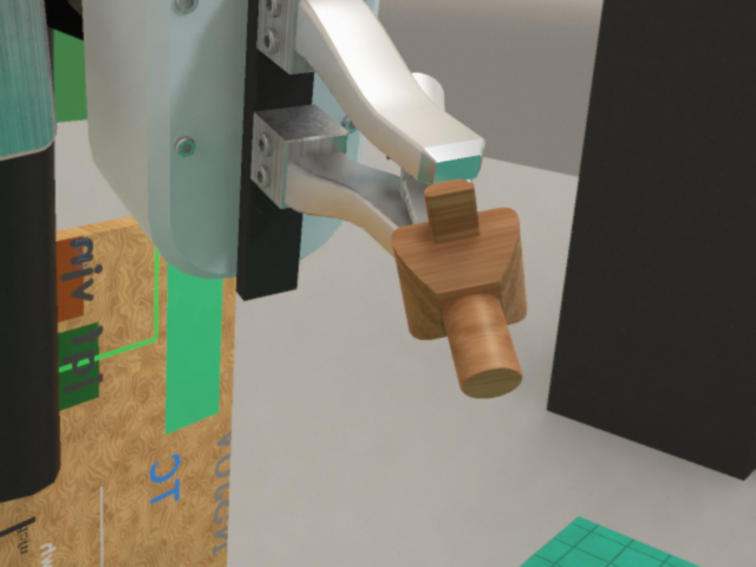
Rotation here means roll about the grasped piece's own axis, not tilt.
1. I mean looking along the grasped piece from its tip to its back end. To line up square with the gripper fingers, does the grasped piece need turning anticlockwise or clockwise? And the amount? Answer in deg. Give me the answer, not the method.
16 deg clockwise
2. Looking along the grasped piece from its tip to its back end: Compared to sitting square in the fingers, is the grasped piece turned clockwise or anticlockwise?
Anticlockwise
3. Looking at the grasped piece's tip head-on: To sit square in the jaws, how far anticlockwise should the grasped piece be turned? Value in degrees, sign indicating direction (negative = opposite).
-16
